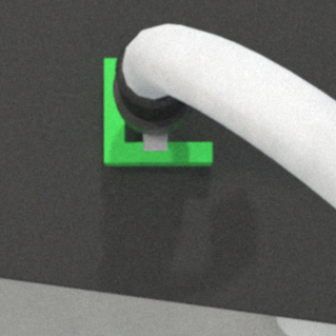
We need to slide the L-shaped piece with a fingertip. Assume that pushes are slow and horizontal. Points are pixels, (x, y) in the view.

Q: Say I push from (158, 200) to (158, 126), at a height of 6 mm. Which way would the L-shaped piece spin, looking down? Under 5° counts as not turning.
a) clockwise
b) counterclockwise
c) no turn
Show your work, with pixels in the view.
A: In the view, it goes mostly up.
The center of mass is at (139, 131).
The push's line passes right of the center of mass.
Pushing up, right of the center of mass, turns it counterclockwise.
Answer: b
